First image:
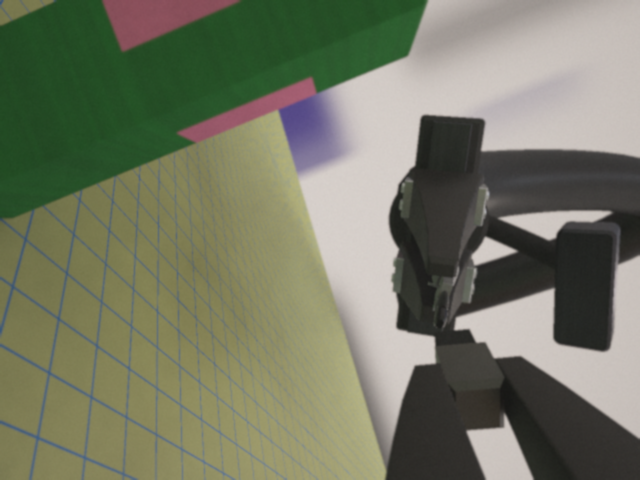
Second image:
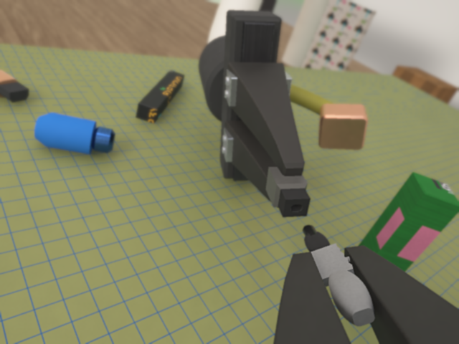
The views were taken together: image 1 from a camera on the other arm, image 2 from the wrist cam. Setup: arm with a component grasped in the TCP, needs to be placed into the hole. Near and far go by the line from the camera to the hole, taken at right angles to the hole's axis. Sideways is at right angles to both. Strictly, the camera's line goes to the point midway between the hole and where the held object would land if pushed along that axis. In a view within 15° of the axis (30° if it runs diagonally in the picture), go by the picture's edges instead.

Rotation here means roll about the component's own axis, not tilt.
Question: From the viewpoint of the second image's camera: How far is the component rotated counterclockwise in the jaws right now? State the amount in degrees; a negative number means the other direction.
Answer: 11.3
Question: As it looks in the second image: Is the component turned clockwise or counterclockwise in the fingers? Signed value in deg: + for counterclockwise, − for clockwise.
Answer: 11.3
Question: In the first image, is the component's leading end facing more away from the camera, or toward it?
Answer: Toward
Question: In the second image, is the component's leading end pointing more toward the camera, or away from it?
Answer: Away
